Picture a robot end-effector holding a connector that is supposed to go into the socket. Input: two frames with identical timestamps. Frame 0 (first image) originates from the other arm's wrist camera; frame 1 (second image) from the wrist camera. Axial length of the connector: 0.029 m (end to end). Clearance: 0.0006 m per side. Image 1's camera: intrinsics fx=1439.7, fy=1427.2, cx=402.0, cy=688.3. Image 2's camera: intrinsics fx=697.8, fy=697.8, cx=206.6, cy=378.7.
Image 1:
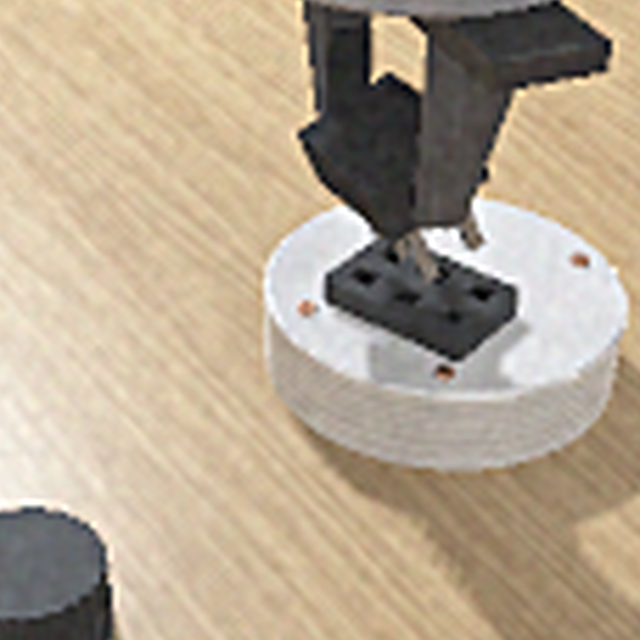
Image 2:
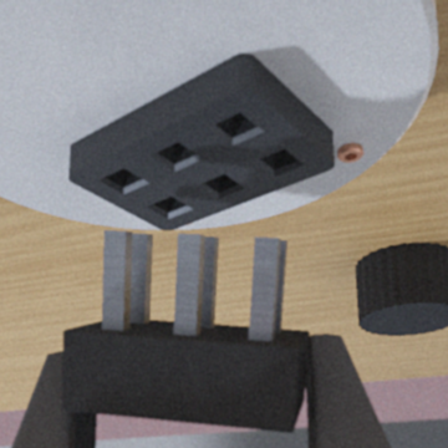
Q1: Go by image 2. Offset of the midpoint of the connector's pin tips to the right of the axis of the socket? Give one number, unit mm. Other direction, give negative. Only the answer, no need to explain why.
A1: 0
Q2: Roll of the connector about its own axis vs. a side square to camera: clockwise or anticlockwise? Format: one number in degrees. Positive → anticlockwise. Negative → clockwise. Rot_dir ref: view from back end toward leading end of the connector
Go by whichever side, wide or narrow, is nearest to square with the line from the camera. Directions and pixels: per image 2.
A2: 12
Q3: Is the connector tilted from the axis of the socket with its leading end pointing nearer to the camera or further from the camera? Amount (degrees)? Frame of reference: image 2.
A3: Nearer, 25°
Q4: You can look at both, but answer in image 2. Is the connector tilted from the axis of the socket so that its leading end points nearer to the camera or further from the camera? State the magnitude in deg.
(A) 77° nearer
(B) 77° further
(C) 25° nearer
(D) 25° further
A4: C
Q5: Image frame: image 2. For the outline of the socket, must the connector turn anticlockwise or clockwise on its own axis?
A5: Anticlockwise
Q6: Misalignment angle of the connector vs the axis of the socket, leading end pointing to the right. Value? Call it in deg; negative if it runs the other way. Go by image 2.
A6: 3
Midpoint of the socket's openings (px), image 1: [422, 283]
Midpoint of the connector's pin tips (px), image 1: [426, 239]
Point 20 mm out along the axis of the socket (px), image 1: [429, 204]
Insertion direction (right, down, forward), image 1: [-0.07, 0.66, 0.75]
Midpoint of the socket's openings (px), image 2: [199, 172]
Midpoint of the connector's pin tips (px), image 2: [199, 235]
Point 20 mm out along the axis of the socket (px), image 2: [200, 283]
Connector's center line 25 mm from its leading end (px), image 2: [192, 384]
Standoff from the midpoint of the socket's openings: 12 mm
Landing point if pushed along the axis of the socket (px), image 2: [199, 172]
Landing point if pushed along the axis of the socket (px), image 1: [422, 283]
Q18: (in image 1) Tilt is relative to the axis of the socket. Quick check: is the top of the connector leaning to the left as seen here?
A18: Yes.
